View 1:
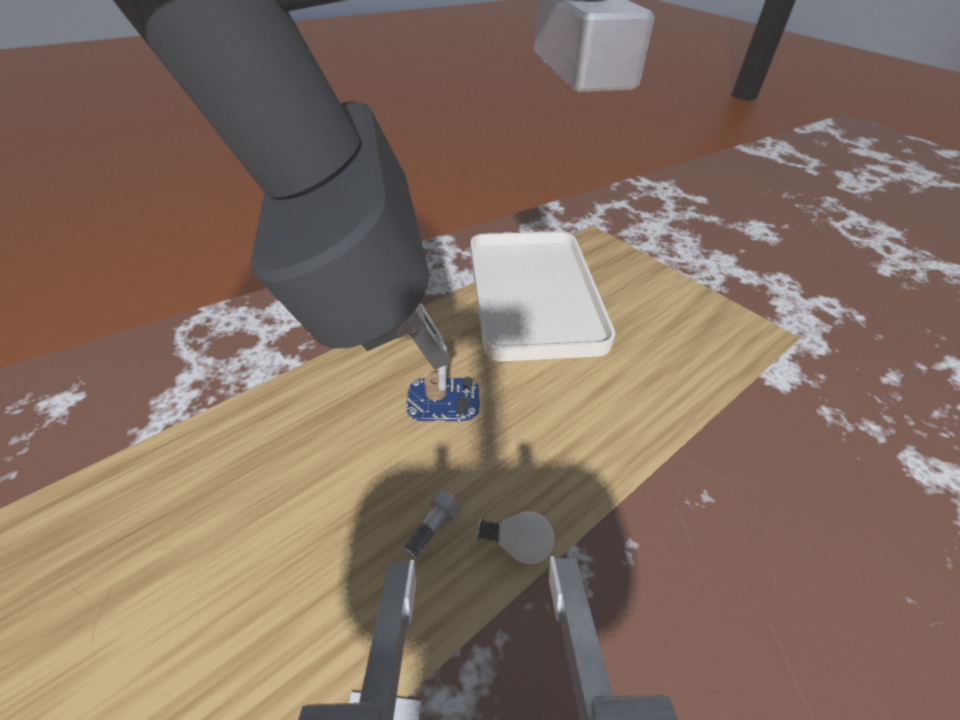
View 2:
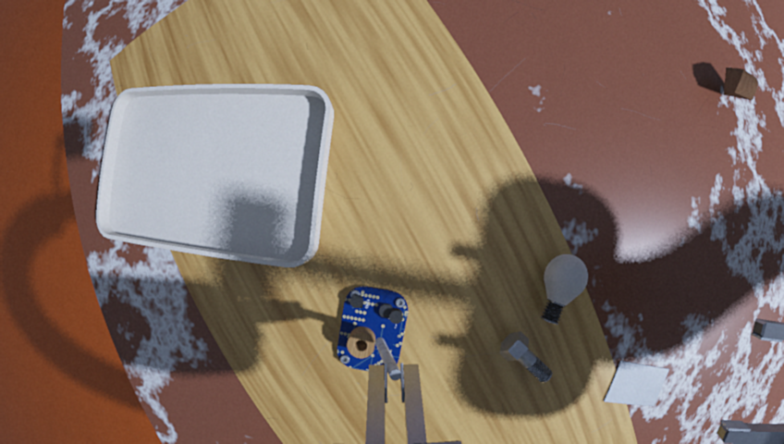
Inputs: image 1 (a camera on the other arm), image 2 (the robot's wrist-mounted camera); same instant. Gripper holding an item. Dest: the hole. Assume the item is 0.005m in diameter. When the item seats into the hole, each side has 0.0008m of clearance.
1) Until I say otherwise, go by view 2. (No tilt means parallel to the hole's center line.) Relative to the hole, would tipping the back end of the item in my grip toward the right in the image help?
No
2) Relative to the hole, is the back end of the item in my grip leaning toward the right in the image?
Yes
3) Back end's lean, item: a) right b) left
a
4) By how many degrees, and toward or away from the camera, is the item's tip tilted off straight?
2 degrees, away from the camera.
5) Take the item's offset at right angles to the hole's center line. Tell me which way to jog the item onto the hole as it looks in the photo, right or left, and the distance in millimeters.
Left, 9.6 millimeters
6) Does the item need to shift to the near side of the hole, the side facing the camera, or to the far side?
far
